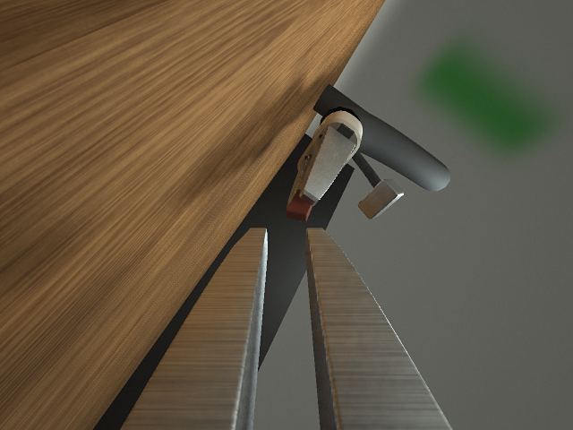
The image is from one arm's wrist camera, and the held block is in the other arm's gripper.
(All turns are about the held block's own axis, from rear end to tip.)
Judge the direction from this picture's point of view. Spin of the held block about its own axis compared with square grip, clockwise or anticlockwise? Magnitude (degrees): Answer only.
Anticlockwise, 28.4 degrees
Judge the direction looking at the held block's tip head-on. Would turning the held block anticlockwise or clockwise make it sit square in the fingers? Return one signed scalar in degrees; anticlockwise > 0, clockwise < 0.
-28.4
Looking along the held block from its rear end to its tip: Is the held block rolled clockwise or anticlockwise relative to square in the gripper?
Clockwise
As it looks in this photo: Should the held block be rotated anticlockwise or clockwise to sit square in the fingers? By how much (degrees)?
Clockwise, 28.4 degrees
